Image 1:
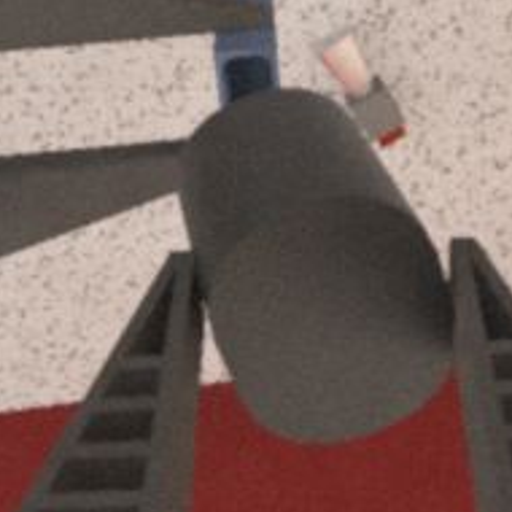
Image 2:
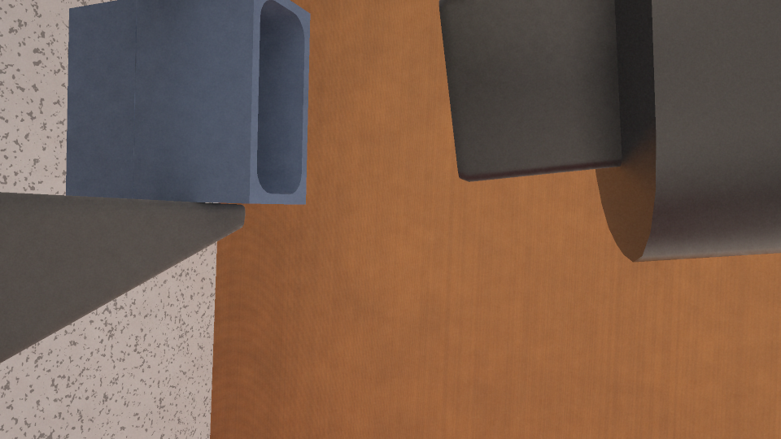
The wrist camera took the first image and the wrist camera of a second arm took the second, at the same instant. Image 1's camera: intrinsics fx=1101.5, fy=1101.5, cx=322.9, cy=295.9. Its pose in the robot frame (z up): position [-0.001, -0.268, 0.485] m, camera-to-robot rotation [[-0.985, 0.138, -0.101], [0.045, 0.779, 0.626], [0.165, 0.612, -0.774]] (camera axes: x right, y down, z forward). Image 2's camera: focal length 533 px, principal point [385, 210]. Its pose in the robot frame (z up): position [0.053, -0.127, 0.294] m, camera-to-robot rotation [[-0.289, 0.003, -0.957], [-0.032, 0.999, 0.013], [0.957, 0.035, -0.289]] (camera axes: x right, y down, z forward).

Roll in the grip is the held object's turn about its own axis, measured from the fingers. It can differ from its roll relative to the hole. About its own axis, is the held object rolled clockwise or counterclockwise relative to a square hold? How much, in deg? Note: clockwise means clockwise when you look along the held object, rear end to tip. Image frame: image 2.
15° counterclockwise

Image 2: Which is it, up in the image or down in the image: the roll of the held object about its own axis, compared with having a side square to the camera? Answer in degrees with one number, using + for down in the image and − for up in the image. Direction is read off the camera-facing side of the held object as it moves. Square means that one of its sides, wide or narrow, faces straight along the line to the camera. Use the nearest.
1

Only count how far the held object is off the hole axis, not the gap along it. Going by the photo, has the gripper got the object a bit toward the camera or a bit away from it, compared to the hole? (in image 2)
A bit away from the camera, 3 mm.

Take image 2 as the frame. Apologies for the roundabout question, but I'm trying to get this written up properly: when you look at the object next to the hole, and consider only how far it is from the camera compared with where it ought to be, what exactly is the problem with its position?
It's too far from the camera

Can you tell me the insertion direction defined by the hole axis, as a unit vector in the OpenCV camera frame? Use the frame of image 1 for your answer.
[-0.06, -0.62, 0.78]

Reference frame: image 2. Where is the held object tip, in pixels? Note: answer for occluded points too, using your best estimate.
[451, 91]

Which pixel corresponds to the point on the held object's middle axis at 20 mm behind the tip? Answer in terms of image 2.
[613, 68]

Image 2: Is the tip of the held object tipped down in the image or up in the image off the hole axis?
Down

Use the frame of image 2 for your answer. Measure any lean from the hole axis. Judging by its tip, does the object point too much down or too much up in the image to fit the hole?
down

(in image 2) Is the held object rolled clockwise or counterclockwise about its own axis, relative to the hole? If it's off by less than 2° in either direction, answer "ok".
Counterclockwise

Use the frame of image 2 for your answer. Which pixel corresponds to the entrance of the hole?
[282, 100]

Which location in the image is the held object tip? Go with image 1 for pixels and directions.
[266, 161]

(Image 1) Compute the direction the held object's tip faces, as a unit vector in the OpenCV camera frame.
[-0.22, -0.50, 0.84]

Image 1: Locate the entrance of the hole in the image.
[250, 109]

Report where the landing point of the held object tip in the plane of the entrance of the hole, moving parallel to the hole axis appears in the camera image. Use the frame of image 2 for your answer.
[293, 101]

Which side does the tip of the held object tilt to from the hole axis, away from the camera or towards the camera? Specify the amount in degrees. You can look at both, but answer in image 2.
10° towards

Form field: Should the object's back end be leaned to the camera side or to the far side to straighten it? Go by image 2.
The back end should be leaned 10° to the camera side.

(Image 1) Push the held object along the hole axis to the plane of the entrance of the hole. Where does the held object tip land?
[263, 106]

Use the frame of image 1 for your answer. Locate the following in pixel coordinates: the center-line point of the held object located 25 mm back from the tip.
[287, 211]

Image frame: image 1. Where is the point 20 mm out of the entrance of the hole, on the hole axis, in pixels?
[251, 153]

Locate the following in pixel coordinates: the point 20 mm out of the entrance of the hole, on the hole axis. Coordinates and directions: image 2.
[412, 92]
